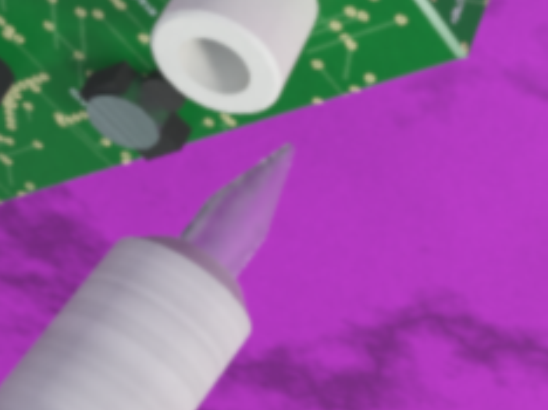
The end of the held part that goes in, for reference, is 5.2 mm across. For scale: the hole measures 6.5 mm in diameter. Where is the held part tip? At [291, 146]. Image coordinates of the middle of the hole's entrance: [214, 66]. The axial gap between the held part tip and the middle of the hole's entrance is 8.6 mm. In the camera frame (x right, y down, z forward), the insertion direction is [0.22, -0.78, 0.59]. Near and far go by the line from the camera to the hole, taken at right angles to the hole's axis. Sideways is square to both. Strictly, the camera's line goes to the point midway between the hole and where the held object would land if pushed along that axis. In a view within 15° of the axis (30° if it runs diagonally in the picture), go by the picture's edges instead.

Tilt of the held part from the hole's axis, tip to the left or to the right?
right

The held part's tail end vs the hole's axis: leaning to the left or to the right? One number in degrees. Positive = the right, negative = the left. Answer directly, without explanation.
-10

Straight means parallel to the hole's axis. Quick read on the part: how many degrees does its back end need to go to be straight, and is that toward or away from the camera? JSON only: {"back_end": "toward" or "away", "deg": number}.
{"back_end": "toward", "deg": 10}

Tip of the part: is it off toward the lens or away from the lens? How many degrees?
Toward the lens, 10°

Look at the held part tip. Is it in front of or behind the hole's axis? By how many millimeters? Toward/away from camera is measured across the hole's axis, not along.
in front, 6.0 mm

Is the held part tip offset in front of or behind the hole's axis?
in front

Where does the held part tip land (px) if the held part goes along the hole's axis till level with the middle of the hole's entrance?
[325, 73]

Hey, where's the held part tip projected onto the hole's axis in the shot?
[175, 137]
